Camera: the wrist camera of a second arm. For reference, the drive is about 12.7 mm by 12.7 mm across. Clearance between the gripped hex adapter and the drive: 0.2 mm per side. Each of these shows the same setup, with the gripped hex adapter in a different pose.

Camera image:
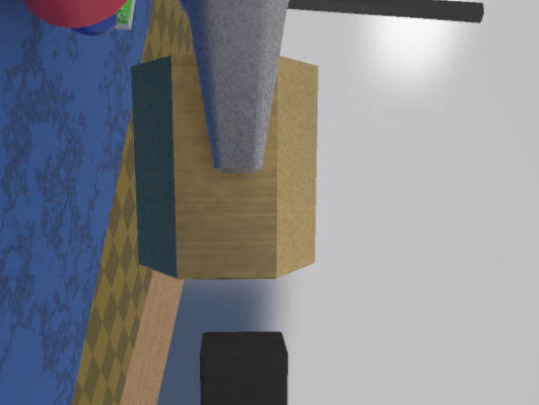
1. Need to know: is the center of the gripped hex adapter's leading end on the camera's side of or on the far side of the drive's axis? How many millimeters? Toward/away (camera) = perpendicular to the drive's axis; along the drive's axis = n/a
Far side, 5.3 mm

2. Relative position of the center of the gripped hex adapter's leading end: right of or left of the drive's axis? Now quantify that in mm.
Left, 2.4 mm

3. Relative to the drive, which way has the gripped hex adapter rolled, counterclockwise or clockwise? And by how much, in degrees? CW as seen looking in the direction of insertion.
0°
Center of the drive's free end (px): (243, 343)
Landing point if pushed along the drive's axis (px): (227, 333)

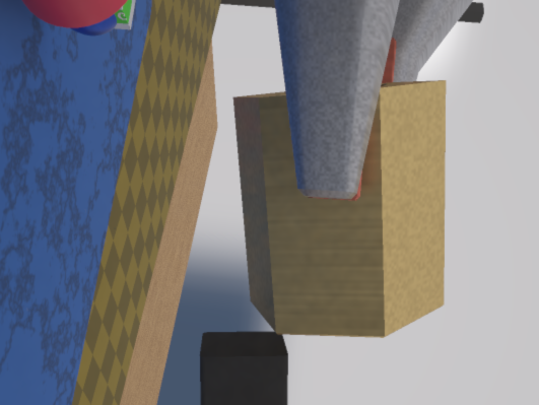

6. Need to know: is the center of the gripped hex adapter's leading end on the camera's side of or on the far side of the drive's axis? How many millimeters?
Camera's side, 3.6 mm

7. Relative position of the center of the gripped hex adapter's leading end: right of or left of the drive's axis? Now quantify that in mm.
Right, 14.6 mm

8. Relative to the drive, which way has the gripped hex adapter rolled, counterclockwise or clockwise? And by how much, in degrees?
Clockwise, 18°
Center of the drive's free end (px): (243, 343)
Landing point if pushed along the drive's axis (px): (341, 352)

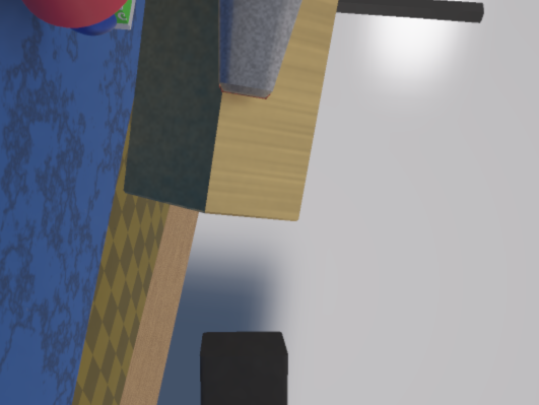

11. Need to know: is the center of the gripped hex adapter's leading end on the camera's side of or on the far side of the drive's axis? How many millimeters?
Camera's side, 0.3 mm

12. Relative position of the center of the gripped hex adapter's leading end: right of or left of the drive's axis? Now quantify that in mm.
Left, 3.9 mm

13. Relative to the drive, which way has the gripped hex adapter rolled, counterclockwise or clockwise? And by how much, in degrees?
Counterclockwise, 26°
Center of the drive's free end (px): (243, 343)
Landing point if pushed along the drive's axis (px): (217, 344)

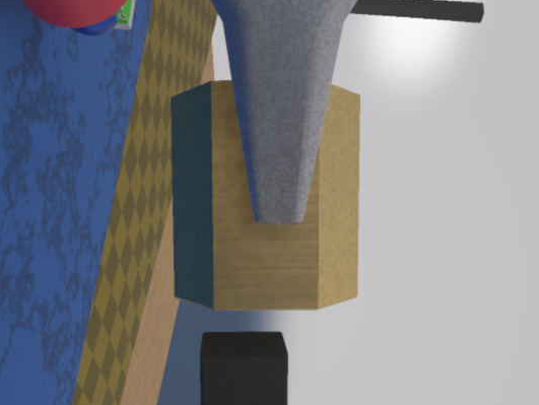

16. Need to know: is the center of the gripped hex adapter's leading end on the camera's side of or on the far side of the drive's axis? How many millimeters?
Far side, 0.4 mm

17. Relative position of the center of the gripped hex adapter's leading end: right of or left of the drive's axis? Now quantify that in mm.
Right, 3.4 mm

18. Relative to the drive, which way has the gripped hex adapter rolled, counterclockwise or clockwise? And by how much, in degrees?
Clockwise, 3°
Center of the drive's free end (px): (243, 343)
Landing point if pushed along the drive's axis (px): (265, 342)

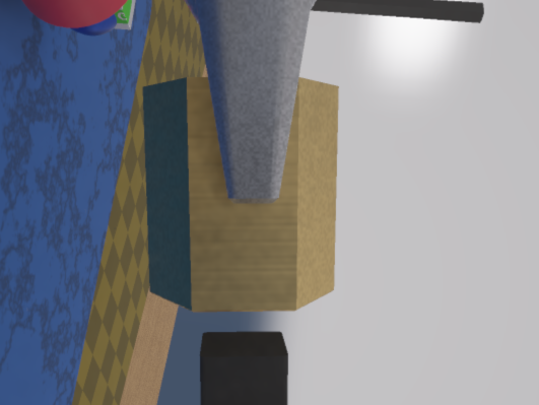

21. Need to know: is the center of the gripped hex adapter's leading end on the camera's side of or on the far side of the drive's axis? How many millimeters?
0.0 mm

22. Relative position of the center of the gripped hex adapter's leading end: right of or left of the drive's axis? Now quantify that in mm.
Left, 0.1 mm

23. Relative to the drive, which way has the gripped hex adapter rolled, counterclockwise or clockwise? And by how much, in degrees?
0°
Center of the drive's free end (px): (243, 343)
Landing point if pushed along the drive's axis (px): (242, 343)

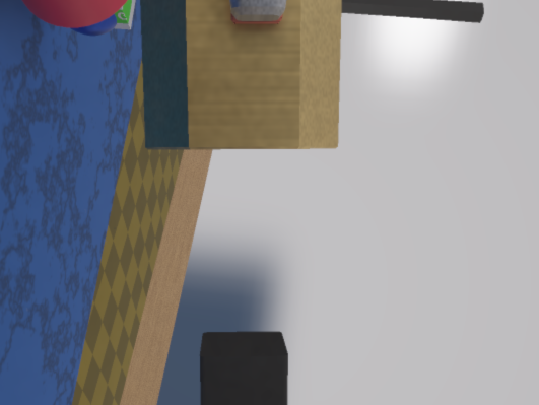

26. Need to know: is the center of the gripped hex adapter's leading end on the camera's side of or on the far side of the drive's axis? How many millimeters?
0.0 mm

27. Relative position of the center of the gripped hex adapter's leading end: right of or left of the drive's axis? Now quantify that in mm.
0.0 mm

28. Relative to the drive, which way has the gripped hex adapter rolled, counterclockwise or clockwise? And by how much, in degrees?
0°
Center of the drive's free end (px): (243, 343)
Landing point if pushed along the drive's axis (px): (243, 343)

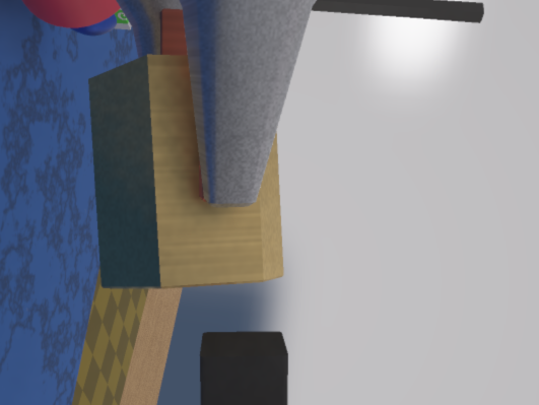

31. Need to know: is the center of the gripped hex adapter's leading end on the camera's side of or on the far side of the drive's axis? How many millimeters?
0.0 mm

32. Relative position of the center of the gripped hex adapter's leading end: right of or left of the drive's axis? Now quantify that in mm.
Left, 6.9 mm

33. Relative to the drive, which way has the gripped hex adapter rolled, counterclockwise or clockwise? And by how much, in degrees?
Counterclockwise, 14°
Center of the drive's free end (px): (243, 343)
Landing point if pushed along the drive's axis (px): (197, 343)

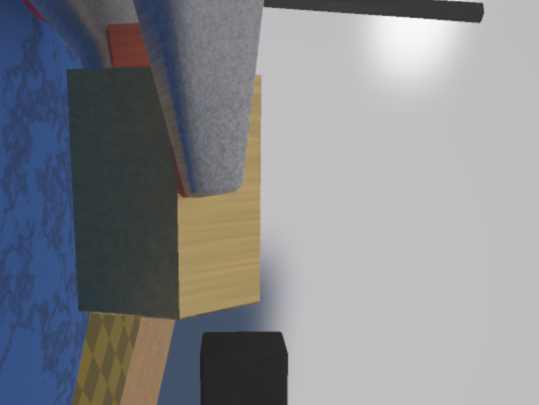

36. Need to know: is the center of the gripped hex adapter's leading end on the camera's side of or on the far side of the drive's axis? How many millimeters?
Camera's side, 4.4 mm

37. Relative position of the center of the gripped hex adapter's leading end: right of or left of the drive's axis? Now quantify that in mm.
Left, 11.2 mm
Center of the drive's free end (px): (243, 343)
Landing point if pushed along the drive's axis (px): (167, 354)
